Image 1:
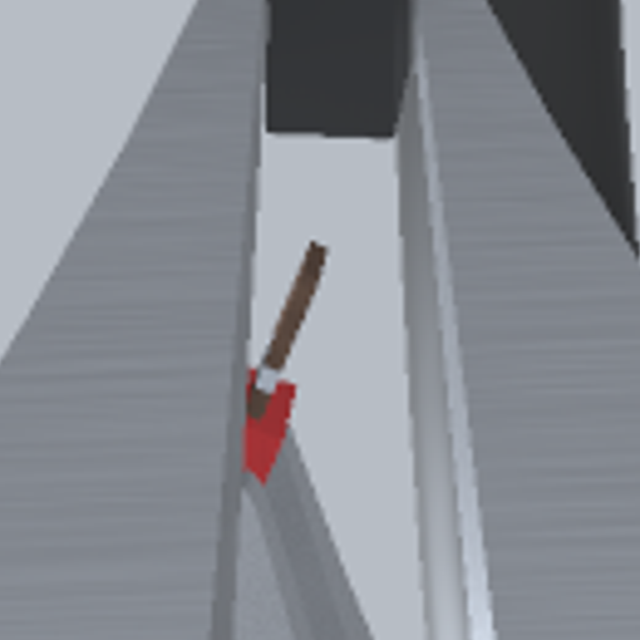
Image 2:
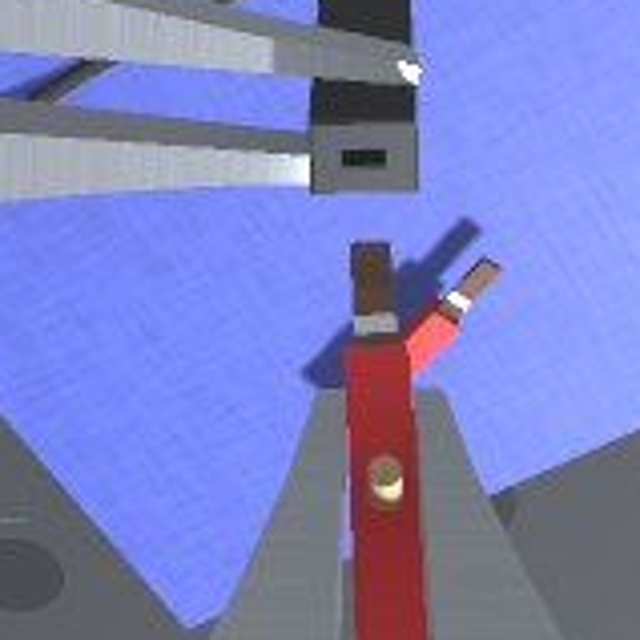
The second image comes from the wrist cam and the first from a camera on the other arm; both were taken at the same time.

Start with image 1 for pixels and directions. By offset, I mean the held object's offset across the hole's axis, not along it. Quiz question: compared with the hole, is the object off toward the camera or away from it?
Away from it
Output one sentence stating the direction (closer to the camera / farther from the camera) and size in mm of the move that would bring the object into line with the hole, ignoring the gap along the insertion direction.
Move it 1.1 mm closer to the camera.
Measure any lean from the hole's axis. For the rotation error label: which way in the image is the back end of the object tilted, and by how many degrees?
Left, 21°
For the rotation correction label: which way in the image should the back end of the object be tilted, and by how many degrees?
Right, 21°
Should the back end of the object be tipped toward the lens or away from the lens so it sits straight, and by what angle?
Toward the lens, 6°
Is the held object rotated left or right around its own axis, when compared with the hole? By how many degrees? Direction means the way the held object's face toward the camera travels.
0°
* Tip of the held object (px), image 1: [315, 260]
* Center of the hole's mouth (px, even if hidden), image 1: [341, 98]
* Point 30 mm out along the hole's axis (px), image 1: [345, 451]
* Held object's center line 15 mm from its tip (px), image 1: [252, 411]
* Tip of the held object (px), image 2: [370, 245]
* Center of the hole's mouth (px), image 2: [363, 158]
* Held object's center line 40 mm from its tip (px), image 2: [391, 631]
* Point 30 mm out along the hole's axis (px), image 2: [361, 318]
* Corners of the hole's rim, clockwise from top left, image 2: [342, 151], [384, 150], [384, 165], [342, 166]
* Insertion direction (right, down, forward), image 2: [-0.02, -0.43, 0.90]
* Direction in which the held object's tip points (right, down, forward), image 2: [-0.06, -0.72, 0.69]
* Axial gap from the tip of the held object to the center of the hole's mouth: 14.1 mm
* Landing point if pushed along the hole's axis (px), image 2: [370, 176]
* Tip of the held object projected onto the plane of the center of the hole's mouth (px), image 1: [313, 92]
